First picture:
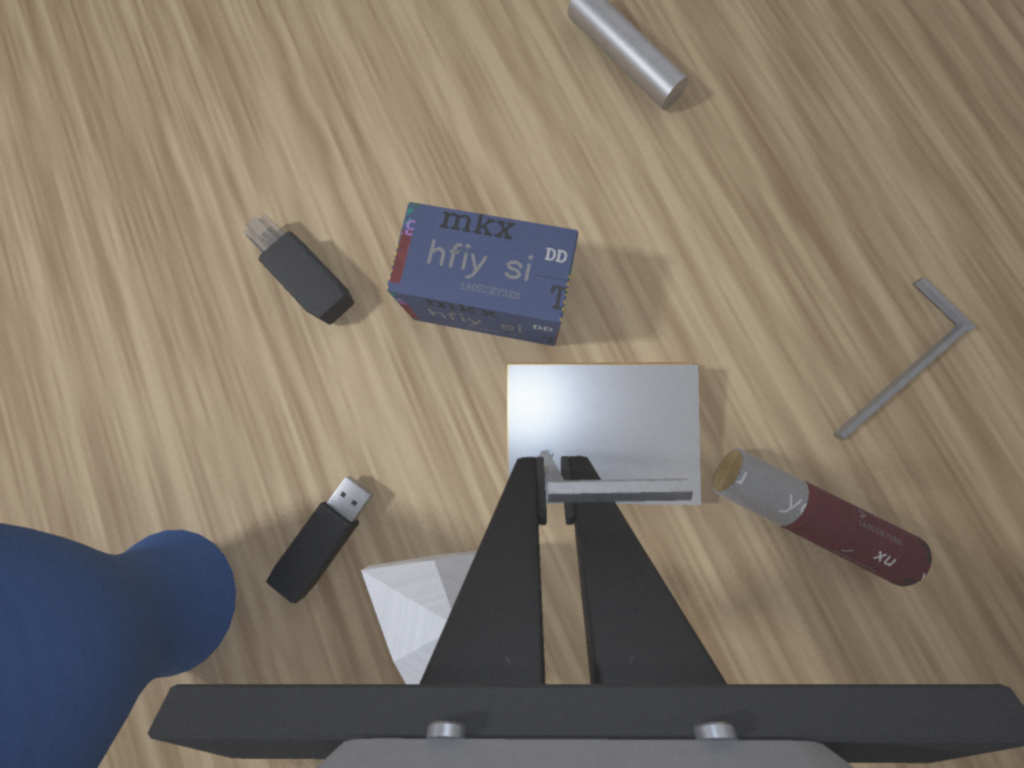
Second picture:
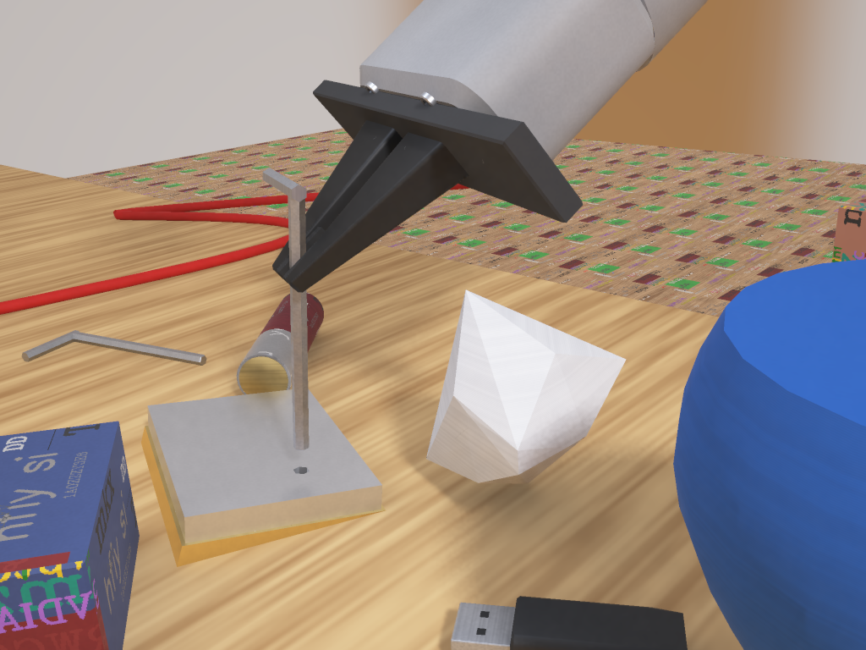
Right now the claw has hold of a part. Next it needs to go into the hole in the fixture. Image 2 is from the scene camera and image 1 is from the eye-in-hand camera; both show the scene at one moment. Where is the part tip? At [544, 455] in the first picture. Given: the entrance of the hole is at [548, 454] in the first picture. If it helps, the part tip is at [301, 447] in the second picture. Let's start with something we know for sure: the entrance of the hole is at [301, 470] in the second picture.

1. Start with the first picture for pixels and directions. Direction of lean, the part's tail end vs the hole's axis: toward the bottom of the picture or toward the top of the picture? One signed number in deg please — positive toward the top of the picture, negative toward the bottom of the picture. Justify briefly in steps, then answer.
Leading end at [544, 455]
50 mm back along its center line: [553, 477]
If it were straight, that would be at [553, 483]
The difference has a component of 6.0 px toward the top of the picture
At about 4.45 px/mm, that's 6.0 / 4.45 = 1.3 mm
Its tail end leans asin(1.3 / 50) = 1° that way, so its leading end points toward the bottom of the picture
=> +1
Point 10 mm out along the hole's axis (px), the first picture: [549, 458]
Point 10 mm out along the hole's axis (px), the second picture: [301, 436]
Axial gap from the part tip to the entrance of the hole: 7.5 mm
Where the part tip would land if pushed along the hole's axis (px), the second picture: [300, 473]
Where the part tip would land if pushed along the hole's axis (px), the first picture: [543, 452]
